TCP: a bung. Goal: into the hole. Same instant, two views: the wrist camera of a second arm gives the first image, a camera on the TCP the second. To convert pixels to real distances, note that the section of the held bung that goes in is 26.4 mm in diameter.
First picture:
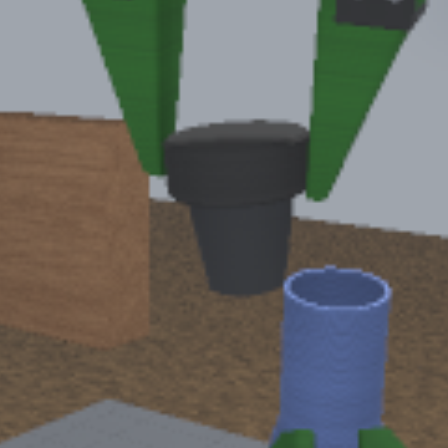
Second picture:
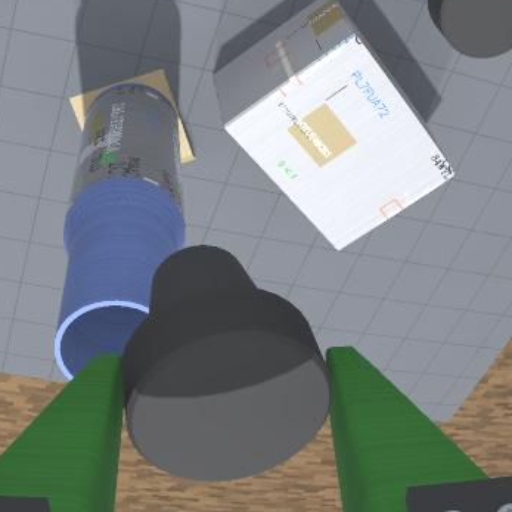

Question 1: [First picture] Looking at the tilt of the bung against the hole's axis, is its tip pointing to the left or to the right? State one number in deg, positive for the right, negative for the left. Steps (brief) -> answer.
Tip at (247, 282)
30 mm back along its center line: (238, 171)
If it were straight, that would be at (249, 173)
The difference has a component of 11.0 px to the left
At about 3.94 px/mm, that's 11.0 / 3.94 = 2.8 mm
Its rear end leans asin(2.8 / 30) = 5° that way, so its tip points to the right
Final answer: 5
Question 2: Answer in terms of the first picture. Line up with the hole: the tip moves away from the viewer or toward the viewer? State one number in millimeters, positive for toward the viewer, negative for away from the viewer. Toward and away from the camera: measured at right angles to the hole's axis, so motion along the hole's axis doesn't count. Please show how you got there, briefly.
The first picture: tip at (247, 282), hole at (337, 287)
The second picture: tip at (198, 284), hole at (117, 351)
Let g be the gap along the axis, d the offset away from the first picture's camera, and s the offset to the right in the first picture
s ≈ -24.5 mm
In the first picture it looks -0.1 mm out along the axis: 0.92 g + 0.39 d + 0.02 s = -0.1
In the second picture it looks -15.2 mm out along the axis: 0.63 g + 0.73 d + 0.27 s = -15.2
Solving: g = 8.5 mm, d = -19.1 mm
Final answer: -19.1
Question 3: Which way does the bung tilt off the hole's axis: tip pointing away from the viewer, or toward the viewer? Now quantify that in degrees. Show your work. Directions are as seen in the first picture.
If it were straight, the bung would be seen about 67° from end-on
It's seen about 70° from end-on
Its rear end leans 70 - 67 = 3° away from the viewer, so its tip points toward the viewer
Final answer: 3° toward
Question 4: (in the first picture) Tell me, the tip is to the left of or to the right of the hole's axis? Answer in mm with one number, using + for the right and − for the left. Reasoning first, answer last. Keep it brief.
Tip at (247, 282), hole at (337, 287)
Gap along the axis ≈ 8.6 mm
Pushed straight in, it lands at (246, 312)
Its miss has a component of 89.5 px to the left
Scale that way ≈ 3.65 px/mm
Offset = 89.5 / 3.65 = 24.5 mm
Final answer: -24.5
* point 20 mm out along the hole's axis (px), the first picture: (340, 221)
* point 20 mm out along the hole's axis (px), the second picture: (113, 408)
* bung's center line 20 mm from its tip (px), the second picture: (213, 344)
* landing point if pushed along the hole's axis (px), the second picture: (196, 263)
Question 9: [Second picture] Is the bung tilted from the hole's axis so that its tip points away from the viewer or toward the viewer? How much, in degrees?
2° toward
